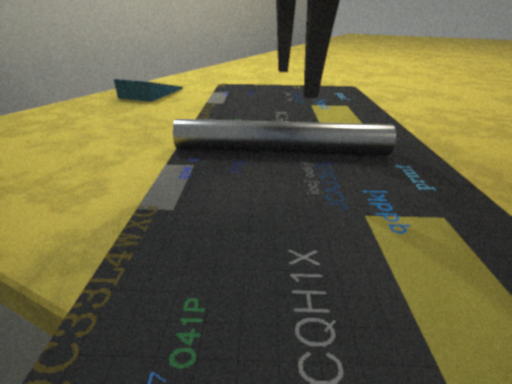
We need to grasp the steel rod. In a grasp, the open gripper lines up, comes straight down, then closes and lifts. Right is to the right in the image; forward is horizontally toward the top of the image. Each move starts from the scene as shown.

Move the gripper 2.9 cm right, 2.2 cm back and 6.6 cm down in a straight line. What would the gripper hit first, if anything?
The table

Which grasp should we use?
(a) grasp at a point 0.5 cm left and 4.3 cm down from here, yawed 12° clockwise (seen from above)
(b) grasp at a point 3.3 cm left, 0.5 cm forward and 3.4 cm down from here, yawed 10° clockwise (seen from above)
(a)

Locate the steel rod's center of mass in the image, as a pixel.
(281, 136)
